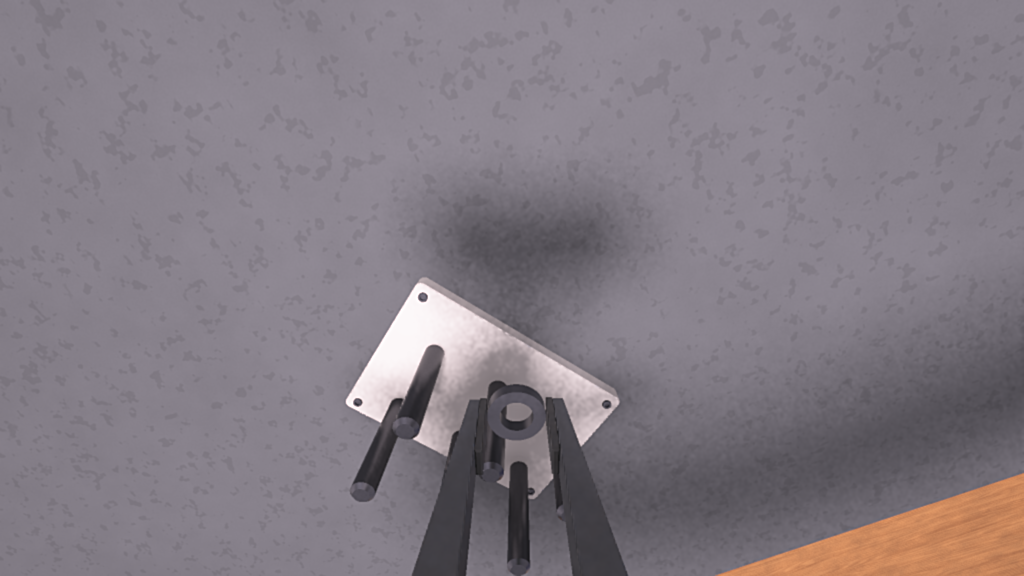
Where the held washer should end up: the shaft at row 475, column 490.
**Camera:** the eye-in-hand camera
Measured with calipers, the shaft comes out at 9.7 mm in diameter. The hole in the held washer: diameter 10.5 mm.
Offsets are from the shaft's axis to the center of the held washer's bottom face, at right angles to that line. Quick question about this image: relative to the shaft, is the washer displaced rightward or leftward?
It's displaced rightward.
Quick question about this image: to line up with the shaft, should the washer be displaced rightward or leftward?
It should be displaced leftward.
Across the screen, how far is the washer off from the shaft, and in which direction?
7.5 mm to the right
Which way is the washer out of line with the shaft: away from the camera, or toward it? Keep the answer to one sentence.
It is out of line toward the camera.
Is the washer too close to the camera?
Yes.
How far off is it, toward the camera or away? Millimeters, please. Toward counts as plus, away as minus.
+35.8 mm
